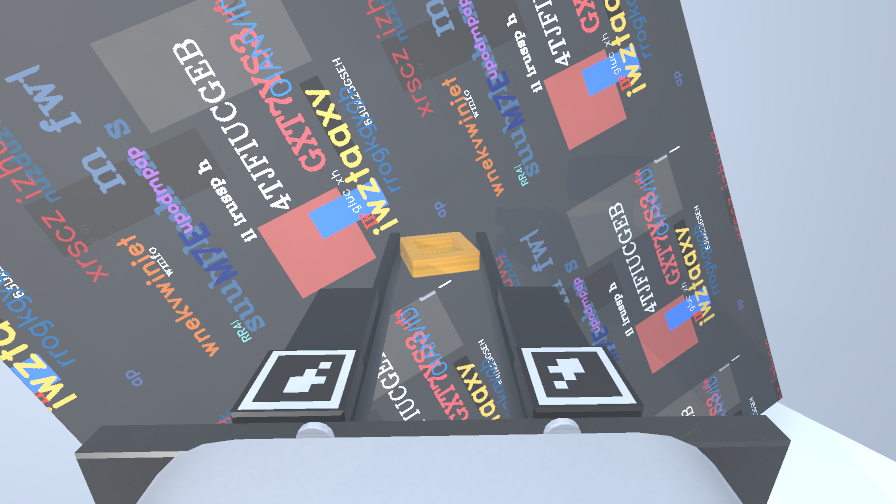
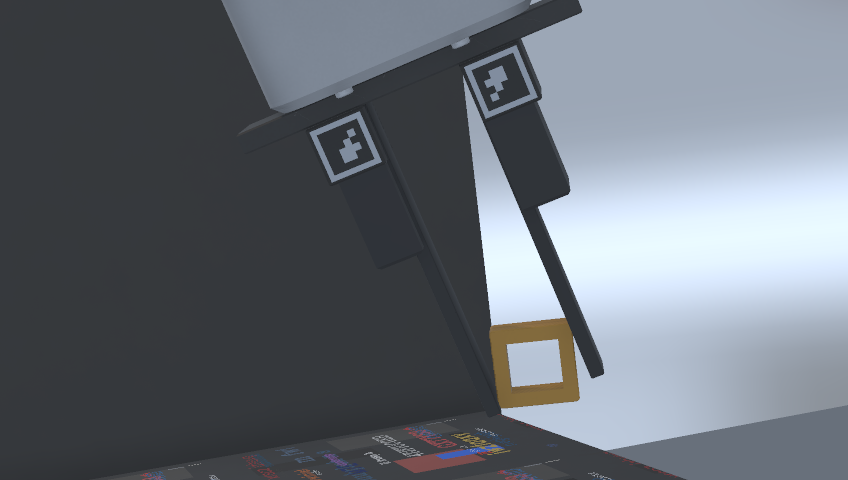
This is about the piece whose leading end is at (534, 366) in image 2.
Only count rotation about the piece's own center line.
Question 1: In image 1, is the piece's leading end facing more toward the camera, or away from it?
Away

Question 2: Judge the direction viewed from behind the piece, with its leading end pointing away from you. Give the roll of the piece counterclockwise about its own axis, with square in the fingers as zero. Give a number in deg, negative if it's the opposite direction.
16

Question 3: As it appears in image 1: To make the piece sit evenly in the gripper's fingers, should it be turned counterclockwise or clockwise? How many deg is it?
Clockwise, 16 deg

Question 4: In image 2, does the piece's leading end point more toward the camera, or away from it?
Toward
